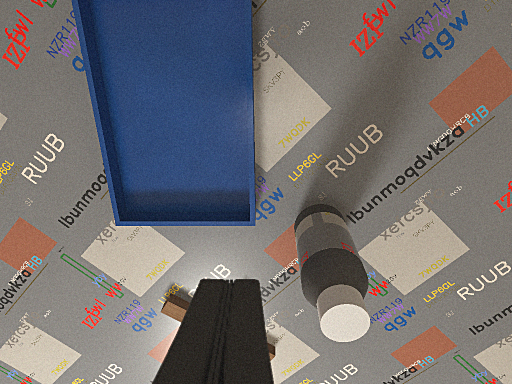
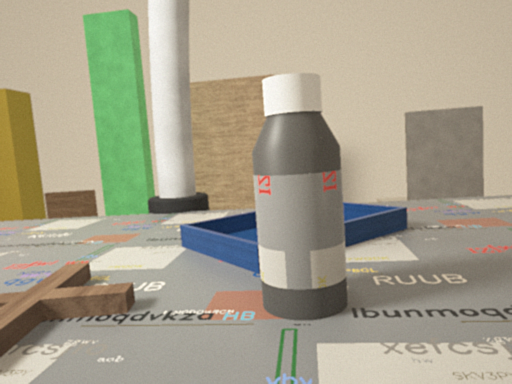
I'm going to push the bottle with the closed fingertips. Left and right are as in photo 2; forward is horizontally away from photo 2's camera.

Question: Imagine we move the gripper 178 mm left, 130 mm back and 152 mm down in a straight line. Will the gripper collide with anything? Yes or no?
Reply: No
